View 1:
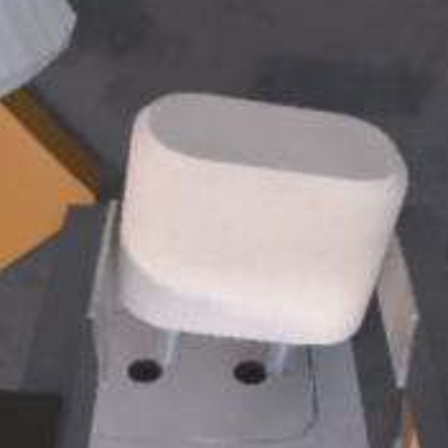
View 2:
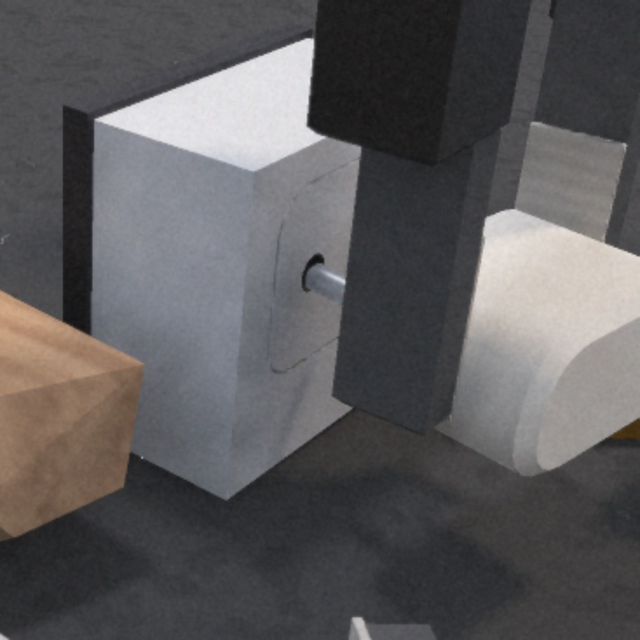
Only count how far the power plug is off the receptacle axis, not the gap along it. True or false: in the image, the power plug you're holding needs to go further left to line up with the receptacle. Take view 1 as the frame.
True
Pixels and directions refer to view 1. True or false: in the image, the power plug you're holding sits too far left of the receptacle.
False
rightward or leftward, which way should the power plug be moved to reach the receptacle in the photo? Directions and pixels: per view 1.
leftward
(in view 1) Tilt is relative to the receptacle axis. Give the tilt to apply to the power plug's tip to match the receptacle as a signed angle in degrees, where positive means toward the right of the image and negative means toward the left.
+9°
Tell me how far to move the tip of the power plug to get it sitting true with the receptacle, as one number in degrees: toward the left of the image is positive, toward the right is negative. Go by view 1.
-9°
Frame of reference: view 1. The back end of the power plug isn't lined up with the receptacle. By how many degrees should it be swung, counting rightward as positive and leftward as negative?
-9°
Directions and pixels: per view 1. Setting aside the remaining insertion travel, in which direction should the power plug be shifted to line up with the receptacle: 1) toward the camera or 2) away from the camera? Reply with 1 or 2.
2
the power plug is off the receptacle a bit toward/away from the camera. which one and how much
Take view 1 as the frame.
toward, 2 mm
